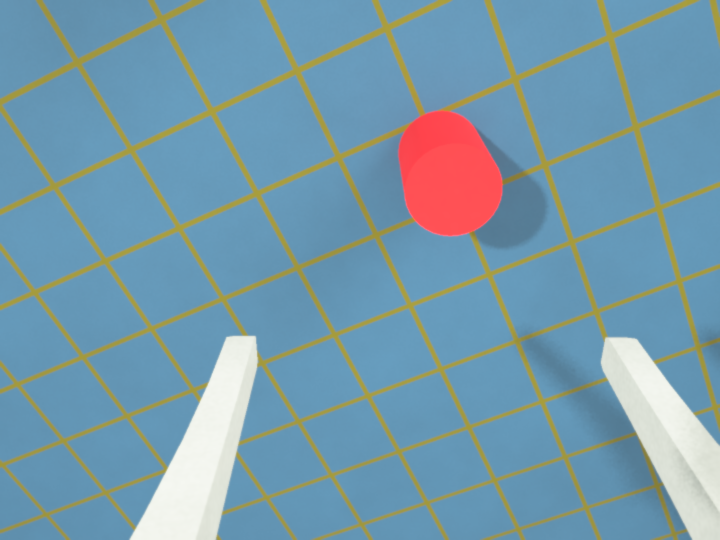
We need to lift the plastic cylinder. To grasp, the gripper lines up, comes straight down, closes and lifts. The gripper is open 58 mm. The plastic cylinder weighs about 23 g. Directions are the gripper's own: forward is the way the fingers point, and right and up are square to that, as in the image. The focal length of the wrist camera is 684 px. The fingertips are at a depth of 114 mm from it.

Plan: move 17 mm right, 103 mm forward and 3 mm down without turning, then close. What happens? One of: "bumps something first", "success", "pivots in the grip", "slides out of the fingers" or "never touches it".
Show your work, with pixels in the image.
Open fingertips: [359, 175] and [549, 176]
Their height above the table: 28 mm
Way in: clear.
The fingers overlap it by 12 mm from their tips.
Width at the pads: 27 mm
Once gripped, the pads press on it head-on.
Weight: about 23 g
Center of mass: [445, 169], 1 mm horizontally from the middle of where it's gripped
The pads can hold that.
Answer: success
